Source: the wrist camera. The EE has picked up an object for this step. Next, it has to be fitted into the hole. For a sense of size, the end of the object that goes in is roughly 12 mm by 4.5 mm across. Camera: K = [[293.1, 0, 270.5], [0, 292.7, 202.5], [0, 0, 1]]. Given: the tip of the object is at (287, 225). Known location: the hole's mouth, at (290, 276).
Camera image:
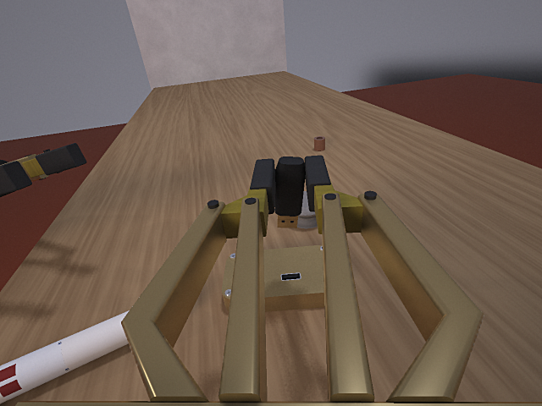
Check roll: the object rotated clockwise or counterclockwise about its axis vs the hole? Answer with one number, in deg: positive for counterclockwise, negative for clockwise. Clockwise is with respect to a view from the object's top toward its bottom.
-3.9

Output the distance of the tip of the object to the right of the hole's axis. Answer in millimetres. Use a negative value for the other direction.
0.1

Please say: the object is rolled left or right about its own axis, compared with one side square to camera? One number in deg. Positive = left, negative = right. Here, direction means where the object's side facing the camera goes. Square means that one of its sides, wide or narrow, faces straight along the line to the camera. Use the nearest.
-2.9

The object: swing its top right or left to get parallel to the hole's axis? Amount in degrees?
Left, 5.5 degrees

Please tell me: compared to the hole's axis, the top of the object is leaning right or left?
Right

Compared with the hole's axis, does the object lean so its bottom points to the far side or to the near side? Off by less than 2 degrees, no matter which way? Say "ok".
Far side

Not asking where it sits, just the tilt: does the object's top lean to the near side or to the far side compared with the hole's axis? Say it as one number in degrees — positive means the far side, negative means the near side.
-11.7

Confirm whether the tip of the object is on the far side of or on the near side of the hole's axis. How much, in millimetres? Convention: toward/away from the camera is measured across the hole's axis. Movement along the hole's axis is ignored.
Far side, 0.1 mm

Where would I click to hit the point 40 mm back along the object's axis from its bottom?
(290, 172)

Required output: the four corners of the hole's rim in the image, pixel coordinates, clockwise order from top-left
(281, 274), (299, 273), (300, 278), (281, 280)

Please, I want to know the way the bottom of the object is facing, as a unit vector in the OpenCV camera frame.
[-0.01, 0.74, 0.68]

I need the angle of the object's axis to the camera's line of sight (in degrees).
43.2 degrees

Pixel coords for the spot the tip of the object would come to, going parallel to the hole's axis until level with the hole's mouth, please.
(291, 276)

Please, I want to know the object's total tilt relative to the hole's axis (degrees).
12.9 degrees
